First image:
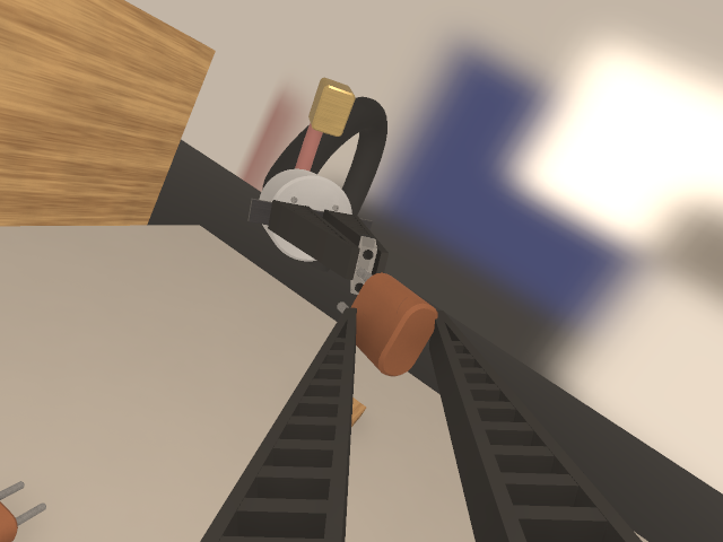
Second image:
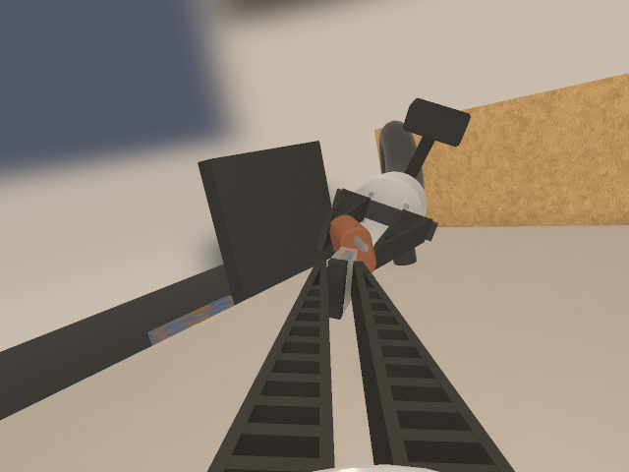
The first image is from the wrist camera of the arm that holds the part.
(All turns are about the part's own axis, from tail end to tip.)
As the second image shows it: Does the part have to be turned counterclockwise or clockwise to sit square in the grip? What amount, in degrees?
clockwise, 32°
